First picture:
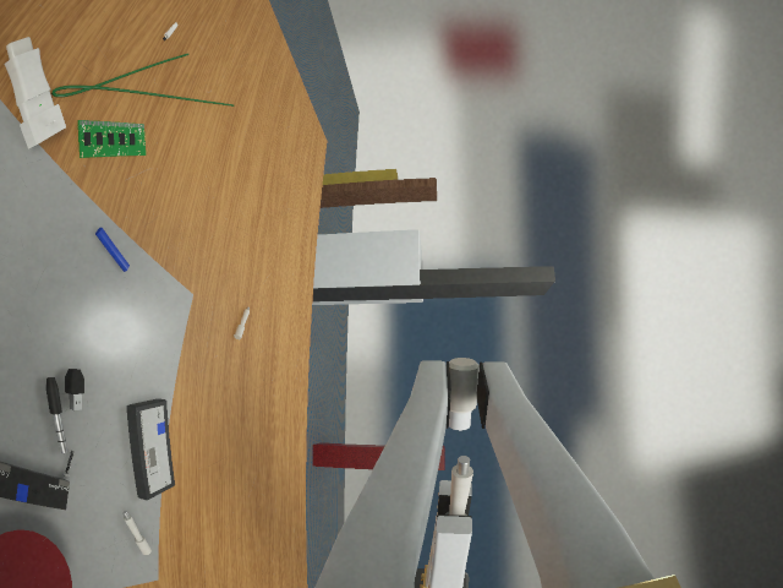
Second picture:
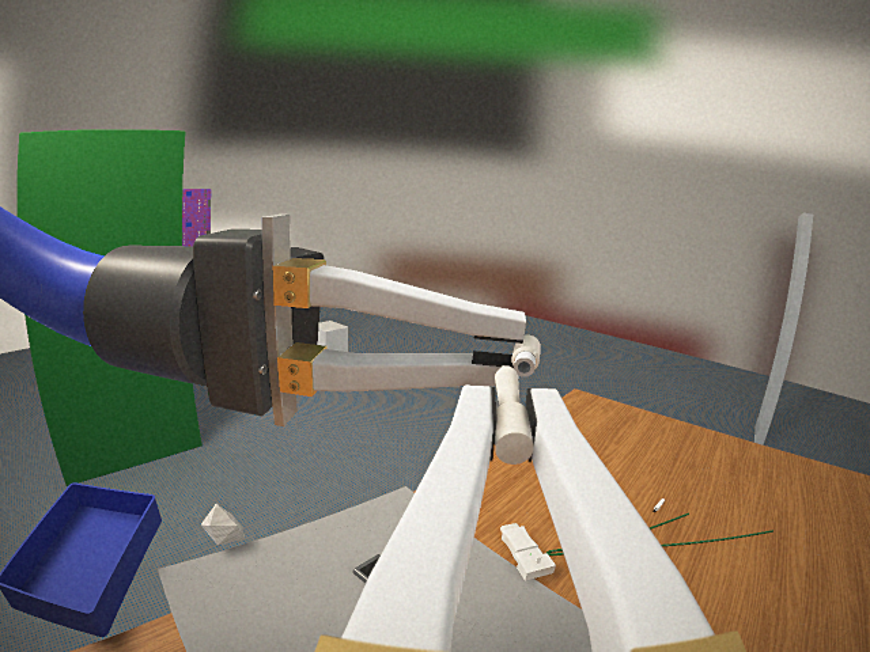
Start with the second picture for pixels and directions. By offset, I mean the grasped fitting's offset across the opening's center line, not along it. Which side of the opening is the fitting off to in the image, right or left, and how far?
Left, 6.4 mm
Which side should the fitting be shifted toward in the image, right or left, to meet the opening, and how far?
Right, 6.4 mm
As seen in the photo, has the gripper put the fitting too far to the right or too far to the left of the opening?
It has put it too far to the left.
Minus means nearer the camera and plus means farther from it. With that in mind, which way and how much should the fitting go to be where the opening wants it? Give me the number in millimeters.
+1.7 mm
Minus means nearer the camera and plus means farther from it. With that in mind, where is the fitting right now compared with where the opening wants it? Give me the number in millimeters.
-1.7 mm
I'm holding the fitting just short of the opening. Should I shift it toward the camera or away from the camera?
I should shift it away from the camera.
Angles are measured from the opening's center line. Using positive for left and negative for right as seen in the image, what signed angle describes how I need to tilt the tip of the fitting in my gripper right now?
-9°
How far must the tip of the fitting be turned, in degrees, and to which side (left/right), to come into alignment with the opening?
9 degrees, right
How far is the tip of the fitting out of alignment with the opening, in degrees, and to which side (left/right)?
9 degrees, left
